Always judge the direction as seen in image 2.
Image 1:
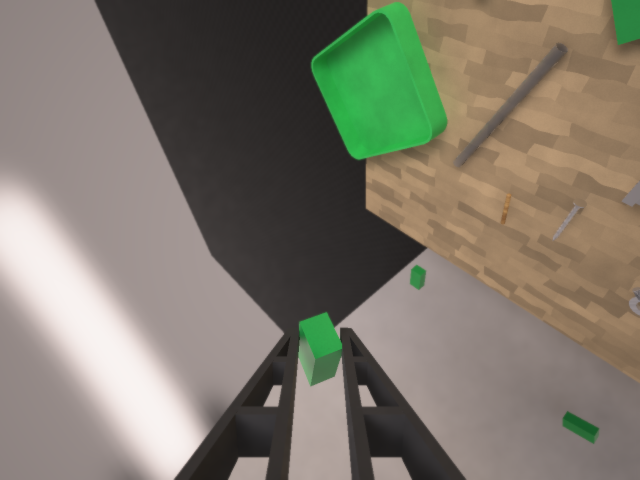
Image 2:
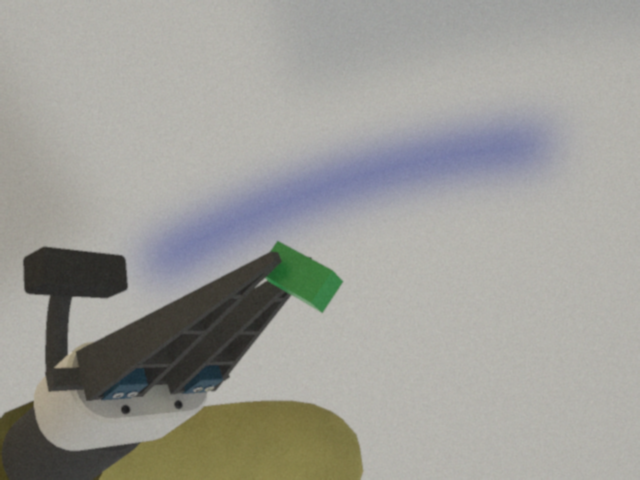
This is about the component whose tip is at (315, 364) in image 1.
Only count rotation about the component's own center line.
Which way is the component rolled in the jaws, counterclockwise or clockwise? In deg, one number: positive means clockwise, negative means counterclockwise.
23

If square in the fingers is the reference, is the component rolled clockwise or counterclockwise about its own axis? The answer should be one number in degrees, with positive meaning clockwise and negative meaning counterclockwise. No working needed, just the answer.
23

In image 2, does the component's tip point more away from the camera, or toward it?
toward
